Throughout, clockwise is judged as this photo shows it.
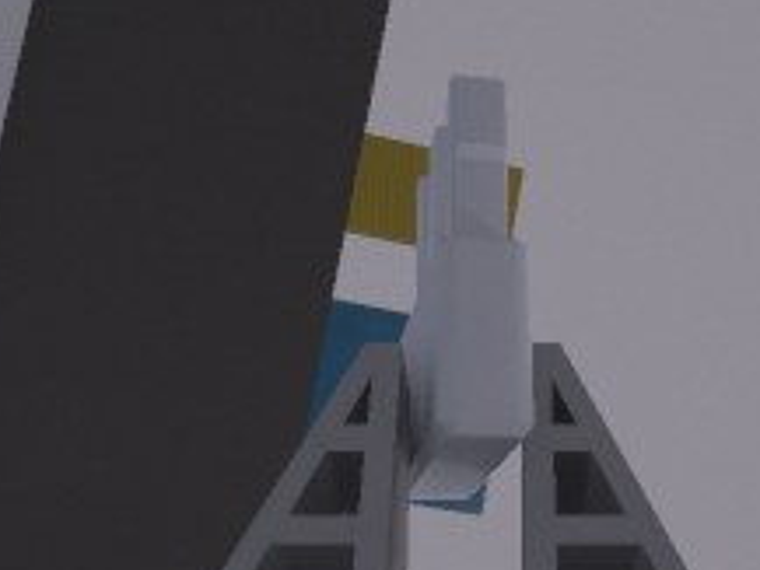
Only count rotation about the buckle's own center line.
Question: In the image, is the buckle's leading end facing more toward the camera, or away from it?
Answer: Away
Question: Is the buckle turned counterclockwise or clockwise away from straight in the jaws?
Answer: Clockwise
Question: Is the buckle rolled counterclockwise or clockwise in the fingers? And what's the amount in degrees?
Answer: 12° clockwise
